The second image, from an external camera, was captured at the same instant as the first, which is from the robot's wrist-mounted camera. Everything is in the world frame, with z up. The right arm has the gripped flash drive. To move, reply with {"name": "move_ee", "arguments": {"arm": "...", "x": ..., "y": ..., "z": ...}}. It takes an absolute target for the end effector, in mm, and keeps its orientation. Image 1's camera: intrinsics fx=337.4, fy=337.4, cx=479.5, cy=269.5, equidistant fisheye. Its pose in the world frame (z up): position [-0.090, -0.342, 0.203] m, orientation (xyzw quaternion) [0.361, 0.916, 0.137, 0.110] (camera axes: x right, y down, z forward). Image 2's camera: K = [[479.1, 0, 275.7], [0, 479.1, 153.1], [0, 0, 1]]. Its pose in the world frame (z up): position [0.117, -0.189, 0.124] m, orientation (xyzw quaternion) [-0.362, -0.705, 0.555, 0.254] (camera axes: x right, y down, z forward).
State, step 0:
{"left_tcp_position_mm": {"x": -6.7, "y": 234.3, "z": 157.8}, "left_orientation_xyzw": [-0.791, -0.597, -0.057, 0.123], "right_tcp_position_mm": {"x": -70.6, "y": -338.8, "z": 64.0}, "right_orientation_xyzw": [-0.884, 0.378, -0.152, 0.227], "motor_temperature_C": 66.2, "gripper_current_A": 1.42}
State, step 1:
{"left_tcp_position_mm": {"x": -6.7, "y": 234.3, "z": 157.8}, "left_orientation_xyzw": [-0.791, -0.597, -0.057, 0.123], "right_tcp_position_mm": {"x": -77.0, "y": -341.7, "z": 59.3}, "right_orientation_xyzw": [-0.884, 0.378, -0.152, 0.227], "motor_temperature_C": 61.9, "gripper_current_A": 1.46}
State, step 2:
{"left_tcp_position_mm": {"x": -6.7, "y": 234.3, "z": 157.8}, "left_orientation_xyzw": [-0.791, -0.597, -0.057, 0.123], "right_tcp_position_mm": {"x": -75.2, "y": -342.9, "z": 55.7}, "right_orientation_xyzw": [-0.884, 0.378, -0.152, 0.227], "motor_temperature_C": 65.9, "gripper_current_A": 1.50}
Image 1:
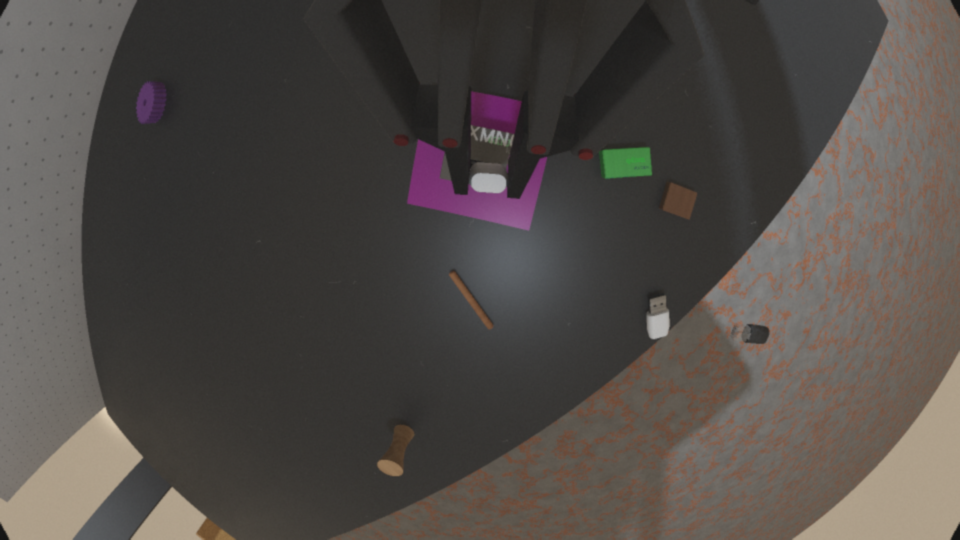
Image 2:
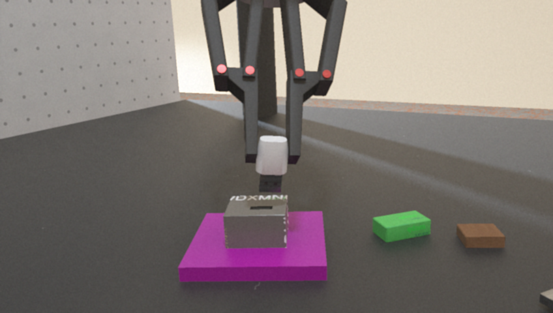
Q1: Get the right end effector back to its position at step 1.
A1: {"name": "move_ee", "arguments": {"arm": "right", "x": -77.0, "y": -341.7, "z": 59.3}}
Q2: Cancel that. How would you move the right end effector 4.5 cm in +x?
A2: {"name": "move_ee", "arguments": {"arm": "right", "x": -30.2, "y": -342.9, "z": 55.7}}
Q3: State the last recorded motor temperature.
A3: 65.9 C
